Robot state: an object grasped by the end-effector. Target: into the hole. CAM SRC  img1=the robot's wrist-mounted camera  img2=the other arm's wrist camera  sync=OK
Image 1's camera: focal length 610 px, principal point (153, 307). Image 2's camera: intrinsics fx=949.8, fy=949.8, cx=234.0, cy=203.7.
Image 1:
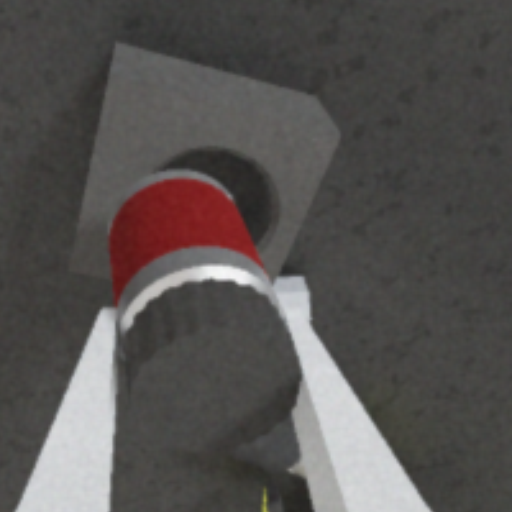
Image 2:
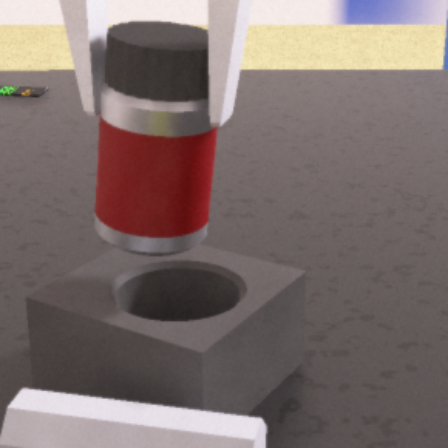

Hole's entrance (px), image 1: (207, 216)
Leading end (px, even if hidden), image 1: (172, 226)
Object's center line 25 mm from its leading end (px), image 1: (190, 292)
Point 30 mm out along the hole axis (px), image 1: (217, 286)
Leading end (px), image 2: (150, 234)
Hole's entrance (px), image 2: (178, 288)
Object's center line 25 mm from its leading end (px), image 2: (157, 142)
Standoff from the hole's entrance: 12 mm
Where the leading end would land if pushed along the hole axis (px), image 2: (151, 277)
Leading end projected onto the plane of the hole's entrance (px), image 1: (171, 200)
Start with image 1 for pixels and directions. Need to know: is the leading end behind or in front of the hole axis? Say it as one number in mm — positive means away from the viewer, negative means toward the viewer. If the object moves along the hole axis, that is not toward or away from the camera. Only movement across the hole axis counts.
-5
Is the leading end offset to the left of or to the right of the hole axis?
Left
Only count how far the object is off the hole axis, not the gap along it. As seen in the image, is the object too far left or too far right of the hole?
Too far left
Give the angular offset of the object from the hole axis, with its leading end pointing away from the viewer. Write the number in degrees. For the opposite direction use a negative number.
-2
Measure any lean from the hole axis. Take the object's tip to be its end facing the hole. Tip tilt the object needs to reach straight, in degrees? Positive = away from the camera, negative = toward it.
+2°
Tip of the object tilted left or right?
Left
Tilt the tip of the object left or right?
Right
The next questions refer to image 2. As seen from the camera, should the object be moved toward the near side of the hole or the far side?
near
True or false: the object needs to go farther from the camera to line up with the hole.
False
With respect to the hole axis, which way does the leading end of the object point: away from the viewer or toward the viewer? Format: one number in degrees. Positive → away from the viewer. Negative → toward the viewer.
3
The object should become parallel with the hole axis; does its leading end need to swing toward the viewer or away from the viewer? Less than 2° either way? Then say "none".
Toward
